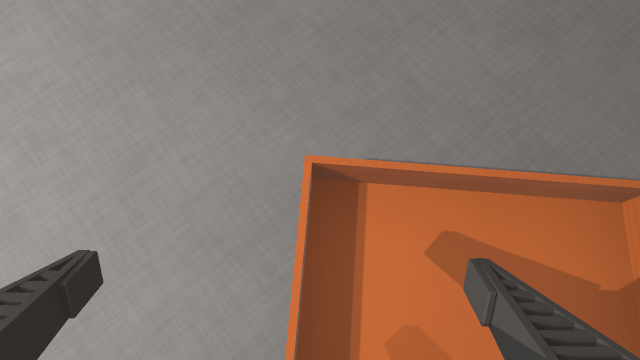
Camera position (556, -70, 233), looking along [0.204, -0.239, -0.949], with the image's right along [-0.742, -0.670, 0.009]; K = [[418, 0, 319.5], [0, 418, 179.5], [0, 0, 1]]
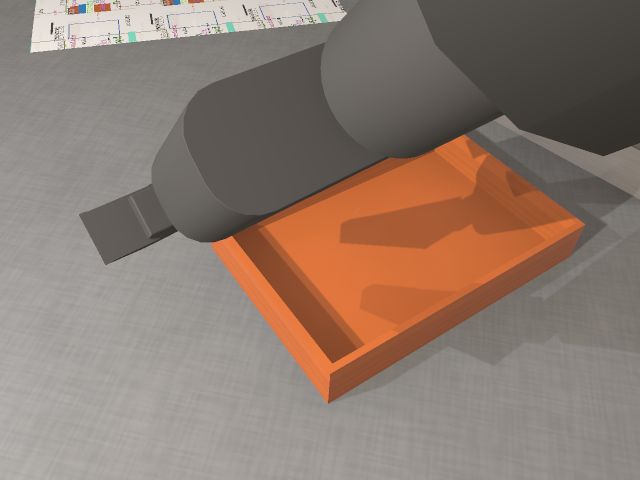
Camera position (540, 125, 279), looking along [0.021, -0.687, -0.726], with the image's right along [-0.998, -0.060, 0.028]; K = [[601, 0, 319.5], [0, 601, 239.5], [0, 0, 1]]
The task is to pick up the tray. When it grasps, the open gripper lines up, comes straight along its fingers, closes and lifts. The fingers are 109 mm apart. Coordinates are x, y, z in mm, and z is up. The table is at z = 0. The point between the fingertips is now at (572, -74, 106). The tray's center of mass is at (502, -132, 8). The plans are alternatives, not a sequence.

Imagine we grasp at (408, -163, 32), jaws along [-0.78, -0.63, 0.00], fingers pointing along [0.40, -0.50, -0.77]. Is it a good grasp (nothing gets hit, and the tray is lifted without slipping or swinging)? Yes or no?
No

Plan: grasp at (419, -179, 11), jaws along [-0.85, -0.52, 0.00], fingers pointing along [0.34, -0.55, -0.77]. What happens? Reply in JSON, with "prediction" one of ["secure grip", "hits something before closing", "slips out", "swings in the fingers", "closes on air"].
{"prediction": "secure grip"}

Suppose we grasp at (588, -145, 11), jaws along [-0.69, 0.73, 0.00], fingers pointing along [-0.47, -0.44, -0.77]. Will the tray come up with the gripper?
Yes.

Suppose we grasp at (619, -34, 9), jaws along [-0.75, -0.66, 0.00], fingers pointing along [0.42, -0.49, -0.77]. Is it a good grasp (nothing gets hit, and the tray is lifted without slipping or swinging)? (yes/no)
no

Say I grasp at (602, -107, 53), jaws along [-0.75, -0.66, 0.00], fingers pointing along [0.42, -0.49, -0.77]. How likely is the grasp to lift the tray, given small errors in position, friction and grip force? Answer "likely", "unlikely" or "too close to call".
unlikely

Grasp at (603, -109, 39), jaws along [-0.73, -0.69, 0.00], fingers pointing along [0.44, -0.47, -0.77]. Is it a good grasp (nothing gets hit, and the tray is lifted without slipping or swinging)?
No

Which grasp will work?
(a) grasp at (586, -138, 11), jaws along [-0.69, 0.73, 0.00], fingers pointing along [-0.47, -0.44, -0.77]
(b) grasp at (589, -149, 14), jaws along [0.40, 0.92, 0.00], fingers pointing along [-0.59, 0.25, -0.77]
(a)

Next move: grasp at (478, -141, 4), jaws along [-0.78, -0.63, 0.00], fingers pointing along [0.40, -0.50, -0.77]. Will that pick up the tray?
No.
